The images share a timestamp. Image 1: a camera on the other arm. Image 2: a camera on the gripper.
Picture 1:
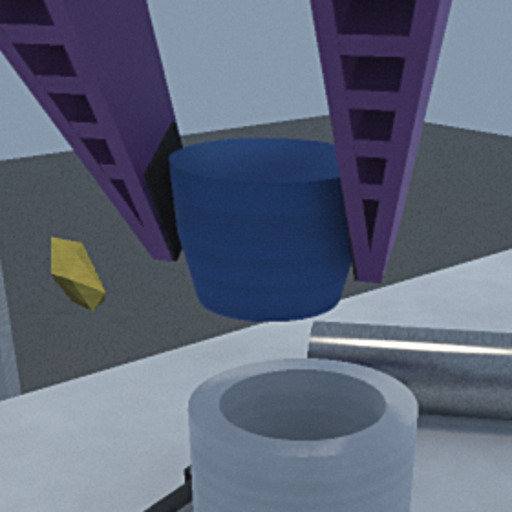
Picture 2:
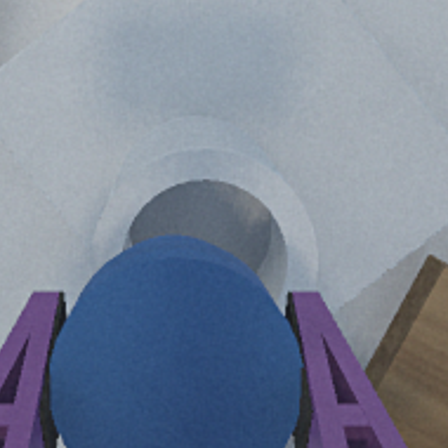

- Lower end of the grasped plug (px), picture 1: (269, 295)
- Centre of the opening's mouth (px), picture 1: (302, 402)
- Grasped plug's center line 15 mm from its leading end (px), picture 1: (269, 209)
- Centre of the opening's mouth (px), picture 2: (204, 262)
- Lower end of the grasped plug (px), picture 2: (173, 312)
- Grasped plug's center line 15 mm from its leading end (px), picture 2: (175, 354)
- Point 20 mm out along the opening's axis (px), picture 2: (209, 300)
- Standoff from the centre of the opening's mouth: 20.4 mm
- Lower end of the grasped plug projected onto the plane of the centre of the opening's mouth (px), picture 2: (173, 270)
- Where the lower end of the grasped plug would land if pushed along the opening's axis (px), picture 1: (270, 401)
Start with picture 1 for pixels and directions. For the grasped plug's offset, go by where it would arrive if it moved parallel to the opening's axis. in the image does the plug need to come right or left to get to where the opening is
right
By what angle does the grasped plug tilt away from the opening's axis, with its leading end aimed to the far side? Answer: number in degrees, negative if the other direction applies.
1
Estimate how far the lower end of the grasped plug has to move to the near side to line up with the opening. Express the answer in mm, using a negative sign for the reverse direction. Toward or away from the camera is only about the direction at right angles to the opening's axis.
0.3
